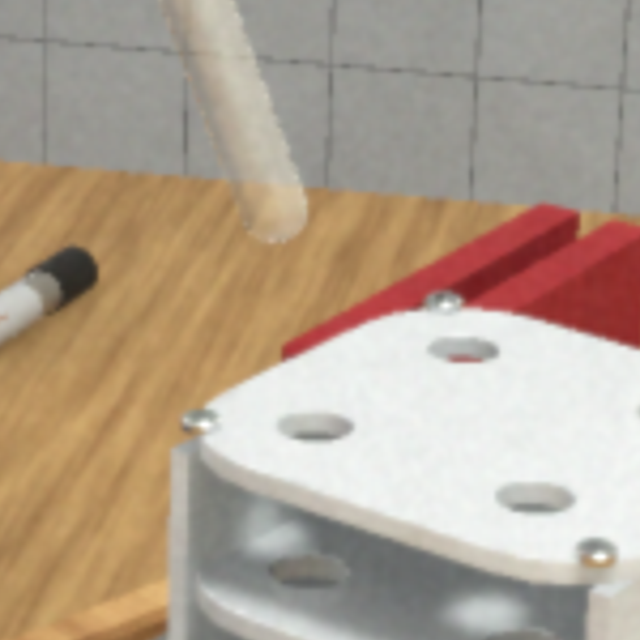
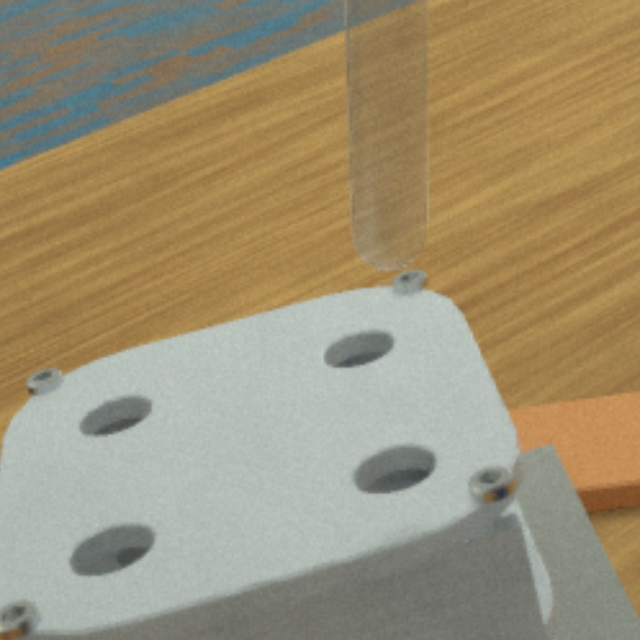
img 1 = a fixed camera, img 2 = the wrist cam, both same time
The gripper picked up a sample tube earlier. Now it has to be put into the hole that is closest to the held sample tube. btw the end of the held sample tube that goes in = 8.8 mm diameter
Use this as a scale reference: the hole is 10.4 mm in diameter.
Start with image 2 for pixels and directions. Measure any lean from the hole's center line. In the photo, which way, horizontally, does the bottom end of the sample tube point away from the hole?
Left
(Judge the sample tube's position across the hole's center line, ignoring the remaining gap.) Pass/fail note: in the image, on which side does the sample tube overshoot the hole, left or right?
Right
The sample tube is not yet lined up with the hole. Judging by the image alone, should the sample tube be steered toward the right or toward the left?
Toward the left
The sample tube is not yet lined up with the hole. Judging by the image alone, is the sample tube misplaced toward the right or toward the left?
Toward the right
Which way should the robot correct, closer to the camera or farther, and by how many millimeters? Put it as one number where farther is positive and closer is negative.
+1.7 mm
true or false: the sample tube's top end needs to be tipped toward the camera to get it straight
false
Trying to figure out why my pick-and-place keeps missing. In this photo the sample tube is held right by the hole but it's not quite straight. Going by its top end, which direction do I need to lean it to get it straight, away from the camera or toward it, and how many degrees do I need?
Away from the camera, 19.8°
